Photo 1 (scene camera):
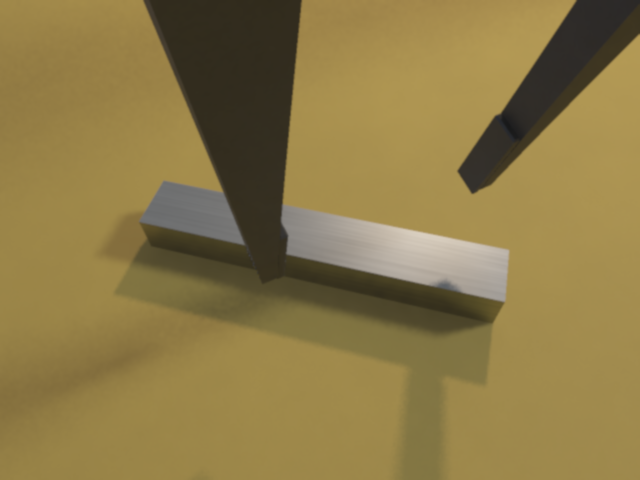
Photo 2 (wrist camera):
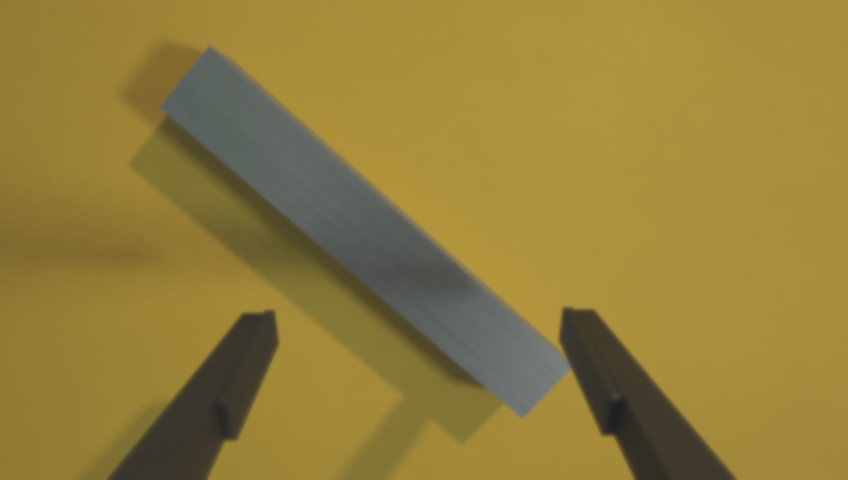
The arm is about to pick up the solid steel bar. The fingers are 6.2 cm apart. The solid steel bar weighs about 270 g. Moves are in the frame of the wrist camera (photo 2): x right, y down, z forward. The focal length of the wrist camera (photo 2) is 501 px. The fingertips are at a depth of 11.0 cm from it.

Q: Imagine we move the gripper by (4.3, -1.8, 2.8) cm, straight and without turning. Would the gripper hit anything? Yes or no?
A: Yes
